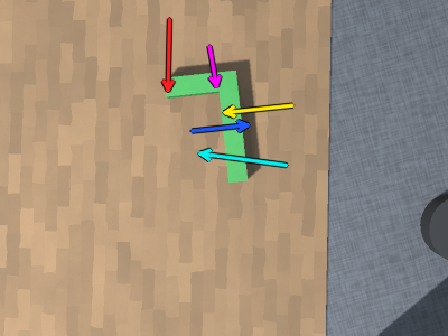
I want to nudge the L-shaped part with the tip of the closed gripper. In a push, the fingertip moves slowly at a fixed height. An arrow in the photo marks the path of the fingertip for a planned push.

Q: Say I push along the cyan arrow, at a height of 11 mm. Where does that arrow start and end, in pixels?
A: From (286, 165) to (200, 153)

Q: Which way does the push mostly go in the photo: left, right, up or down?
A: left

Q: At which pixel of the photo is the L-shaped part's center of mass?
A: (219, 113)

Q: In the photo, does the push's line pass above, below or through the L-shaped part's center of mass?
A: Below it

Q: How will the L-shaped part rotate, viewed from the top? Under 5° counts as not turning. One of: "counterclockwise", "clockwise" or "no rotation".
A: clockwise
